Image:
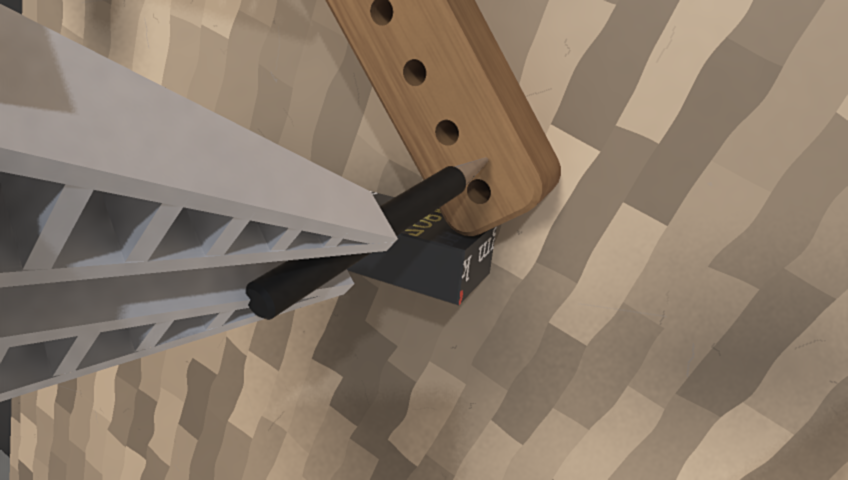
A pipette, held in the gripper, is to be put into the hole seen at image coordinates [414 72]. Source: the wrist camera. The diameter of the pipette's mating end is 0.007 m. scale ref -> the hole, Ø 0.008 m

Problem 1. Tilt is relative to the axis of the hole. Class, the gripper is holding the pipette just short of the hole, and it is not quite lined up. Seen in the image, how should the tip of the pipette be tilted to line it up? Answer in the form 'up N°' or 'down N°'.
down 3.2°

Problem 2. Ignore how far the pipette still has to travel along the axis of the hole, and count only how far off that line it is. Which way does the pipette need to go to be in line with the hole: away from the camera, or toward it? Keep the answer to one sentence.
It needs to go away from the camera.

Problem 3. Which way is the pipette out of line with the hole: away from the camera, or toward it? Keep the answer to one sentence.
It is out of line toward the camera.

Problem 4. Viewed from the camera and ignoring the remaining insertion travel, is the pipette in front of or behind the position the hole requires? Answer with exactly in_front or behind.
in_front

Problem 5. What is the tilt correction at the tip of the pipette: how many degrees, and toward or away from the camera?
11.5° away from the camera

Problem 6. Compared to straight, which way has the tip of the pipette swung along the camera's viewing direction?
Toward the camera

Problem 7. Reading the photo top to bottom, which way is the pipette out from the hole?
Toward the bottom

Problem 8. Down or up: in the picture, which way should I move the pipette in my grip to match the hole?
up
